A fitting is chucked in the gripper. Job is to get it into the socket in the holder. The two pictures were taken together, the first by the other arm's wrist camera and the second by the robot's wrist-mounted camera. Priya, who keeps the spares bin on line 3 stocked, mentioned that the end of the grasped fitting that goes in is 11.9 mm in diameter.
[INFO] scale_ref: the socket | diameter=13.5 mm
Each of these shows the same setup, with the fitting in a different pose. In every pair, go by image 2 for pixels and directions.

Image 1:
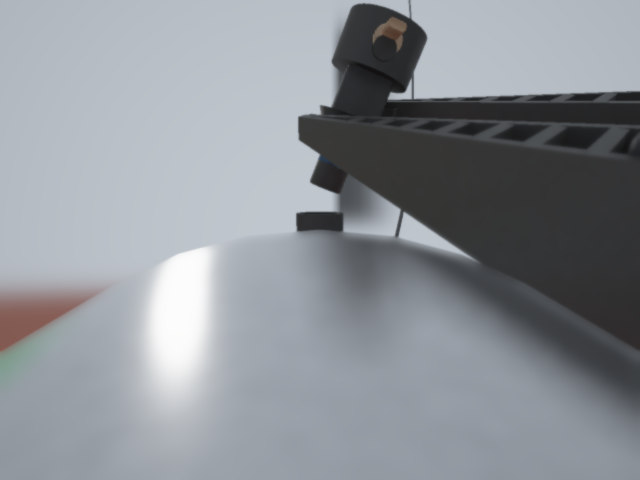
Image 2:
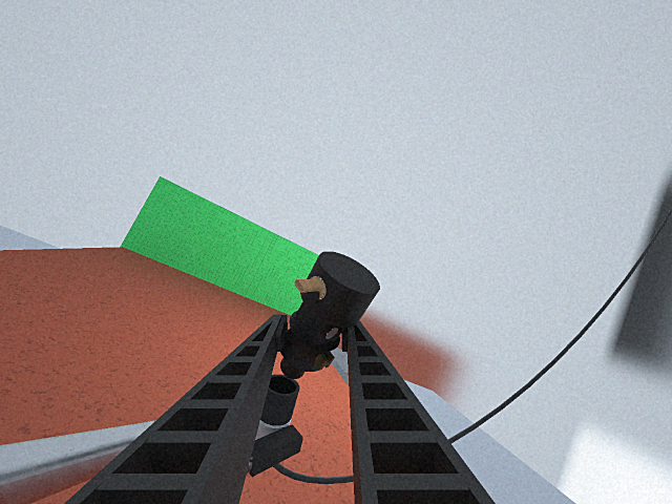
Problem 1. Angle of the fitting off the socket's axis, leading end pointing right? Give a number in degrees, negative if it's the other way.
-12
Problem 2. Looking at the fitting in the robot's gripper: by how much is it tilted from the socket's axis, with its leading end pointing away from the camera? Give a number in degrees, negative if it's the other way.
+19
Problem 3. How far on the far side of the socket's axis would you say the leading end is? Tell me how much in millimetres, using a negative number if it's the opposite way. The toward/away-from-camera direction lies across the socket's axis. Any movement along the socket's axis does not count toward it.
-0.2
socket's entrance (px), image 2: (282, 384)

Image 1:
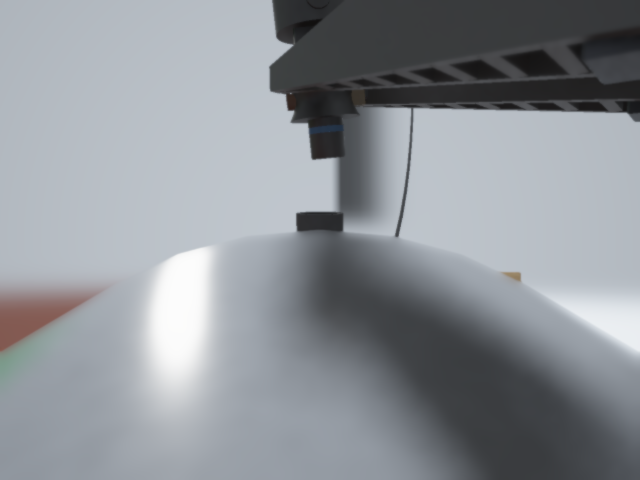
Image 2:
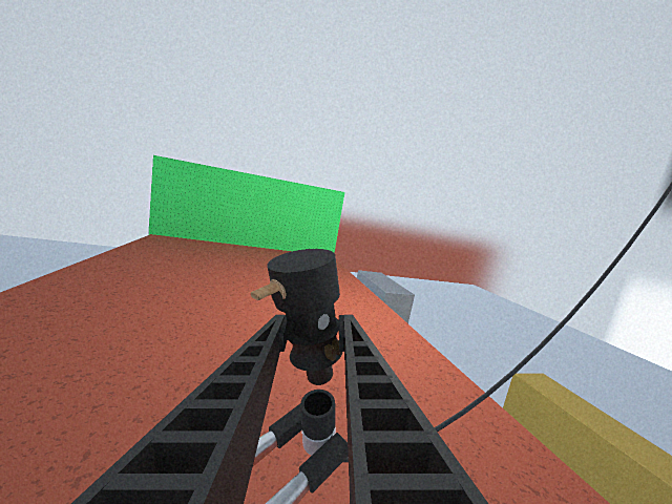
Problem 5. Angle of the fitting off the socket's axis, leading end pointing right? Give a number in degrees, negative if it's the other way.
+6
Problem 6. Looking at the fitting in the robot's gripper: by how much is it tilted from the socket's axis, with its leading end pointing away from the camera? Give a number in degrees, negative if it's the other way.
-2
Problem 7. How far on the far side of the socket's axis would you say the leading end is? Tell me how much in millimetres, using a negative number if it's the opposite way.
-2.8
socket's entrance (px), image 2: (317, 402)

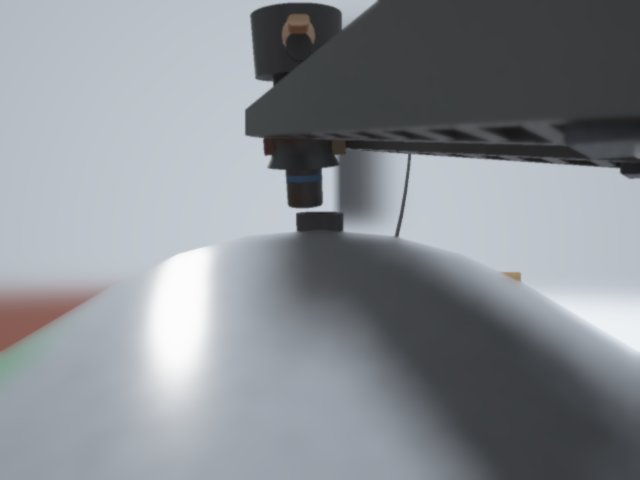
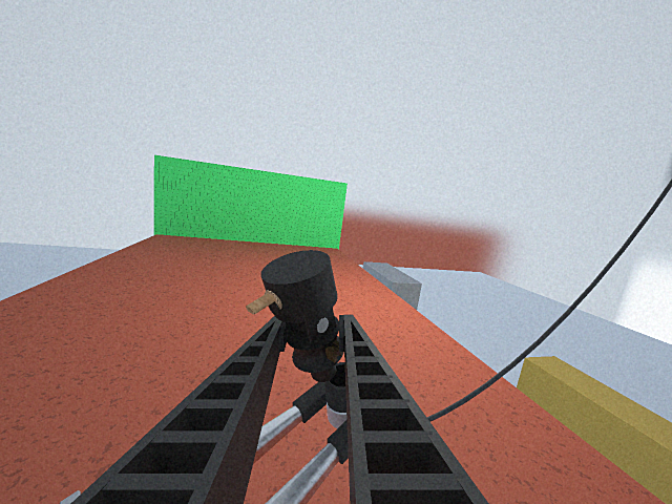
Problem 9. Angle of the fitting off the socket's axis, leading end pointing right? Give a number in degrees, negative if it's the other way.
+8
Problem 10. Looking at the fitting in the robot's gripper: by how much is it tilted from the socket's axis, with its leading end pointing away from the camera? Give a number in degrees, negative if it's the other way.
+4
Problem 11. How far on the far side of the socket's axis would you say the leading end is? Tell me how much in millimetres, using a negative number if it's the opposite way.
-0.6
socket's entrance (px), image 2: (342, 375)
